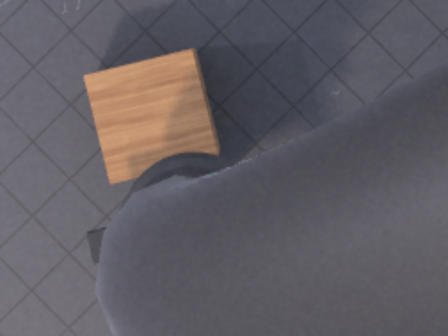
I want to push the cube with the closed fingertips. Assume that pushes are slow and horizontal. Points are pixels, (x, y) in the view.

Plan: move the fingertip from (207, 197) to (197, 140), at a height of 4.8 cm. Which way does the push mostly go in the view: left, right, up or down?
up

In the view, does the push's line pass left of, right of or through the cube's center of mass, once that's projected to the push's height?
Right of it

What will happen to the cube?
It slides, and turns counterclockwise by about 10° (seen from above).
